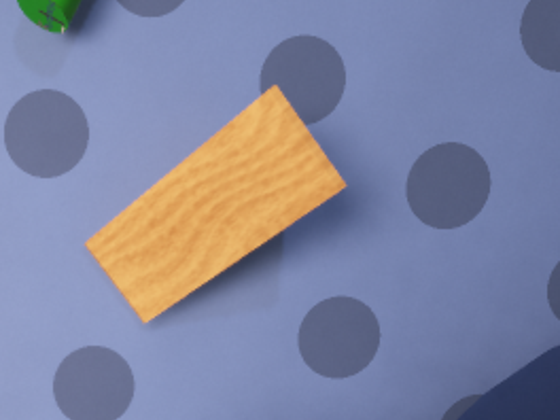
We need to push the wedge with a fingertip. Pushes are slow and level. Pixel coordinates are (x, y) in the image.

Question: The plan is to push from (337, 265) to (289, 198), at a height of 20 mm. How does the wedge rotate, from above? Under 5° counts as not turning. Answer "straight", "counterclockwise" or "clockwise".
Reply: counterclockwise
